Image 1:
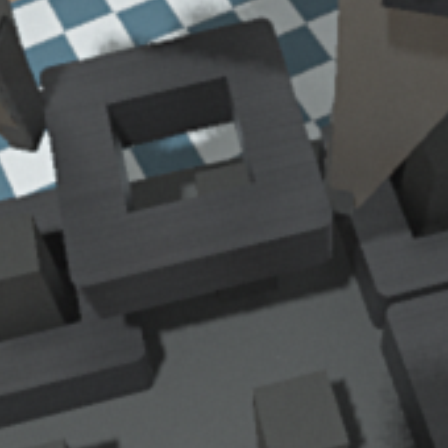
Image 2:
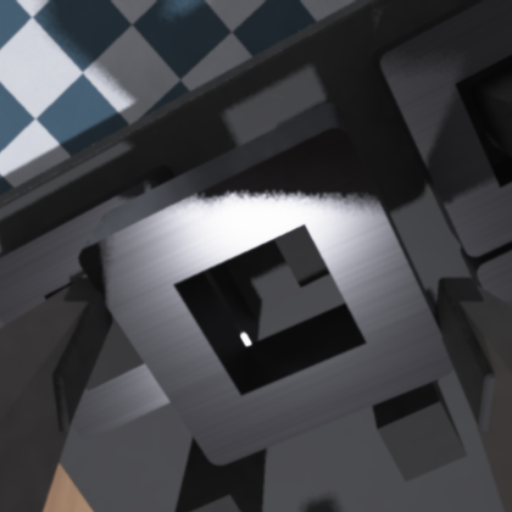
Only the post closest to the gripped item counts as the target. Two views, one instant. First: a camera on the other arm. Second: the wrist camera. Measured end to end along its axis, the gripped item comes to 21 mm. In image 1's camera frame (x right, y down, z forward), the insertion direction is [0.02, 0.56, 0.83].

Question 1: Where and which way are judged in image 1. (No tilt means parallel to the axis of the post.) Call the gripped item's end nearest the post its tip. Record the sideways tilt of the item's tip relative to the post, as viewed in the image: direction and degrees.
Right, 2°
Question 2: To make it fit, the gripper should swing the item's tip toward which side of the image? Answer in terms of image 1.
Left
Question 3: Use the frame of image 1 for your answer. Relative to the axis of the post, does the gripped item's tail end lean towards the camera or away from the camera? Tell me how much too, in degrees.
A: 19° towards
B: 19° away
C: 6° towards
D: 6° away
C
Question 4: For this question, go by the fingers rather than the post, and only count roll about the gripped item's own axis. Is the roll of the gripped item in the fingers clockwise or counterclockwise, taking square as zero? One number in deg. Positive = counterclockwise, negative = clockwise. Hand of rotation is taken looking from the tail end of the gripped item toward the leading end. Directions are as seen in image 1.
27
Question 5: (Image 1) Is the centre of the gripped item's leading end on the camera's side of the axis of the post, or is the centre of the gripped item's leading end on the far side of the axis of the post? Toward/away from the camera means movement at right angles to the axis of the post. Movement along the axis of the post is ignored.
Camera's side
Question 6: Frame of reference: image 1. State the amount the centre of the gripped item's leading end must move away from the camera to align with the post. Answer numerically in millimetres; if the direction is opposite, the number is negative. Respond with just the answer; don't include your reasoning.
0.9
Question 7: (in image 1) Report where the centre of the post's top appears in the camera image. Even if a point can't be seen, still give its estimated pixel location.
[234, 193]
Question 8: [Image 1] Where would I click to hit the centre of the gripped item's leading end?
[189, 184]
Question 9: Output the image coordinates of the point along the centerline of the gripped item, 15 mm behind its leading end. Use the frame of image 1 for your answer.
[182, 155]
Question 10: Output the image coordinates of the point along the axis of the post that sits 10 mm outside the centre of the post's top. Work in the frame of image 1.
[232, 170]
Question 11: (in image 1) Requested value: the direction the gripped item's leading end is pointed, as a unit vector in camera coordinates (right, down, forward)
[0.05, 0.47, 0.88]
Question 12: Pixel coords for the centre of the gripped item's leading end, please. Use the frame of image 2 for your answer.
[273, 270]
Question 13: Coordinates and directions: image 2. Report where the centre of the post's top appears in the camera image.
[316, 240]
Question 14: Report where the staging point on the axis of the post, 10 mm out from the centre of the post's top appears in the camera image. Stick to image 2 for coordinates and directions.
[318, 253]
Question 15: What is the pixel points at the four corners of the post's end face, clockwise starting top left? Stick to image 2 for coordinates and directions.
[266, 225], [333, 191], [366, 256], [300, 288]
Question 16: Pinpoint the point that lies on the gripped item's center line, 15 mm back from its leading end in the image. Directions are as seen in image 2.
[272, 300]
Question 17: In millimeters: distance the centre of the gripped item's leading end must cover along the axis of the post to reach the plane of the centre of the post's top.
7.8 mm
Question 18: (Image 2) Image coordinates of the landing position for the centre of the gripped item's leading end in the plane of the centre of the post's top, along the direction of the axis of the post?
[274, 260]
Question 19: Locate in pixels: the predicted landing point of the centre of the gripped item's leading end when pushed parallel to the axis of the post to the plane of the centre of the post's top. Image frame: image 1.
[192, 201]
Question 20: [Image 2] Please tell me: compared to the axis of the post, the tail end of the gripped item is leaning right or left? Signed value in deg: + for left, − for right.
0
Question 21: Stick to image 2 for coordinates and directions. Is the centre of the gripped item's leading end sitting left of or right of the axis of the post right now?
Left
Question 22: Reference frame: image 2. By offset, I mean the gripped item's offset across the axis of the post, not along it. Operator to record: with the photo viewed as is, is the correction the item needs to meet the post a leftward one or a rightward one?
Rightward
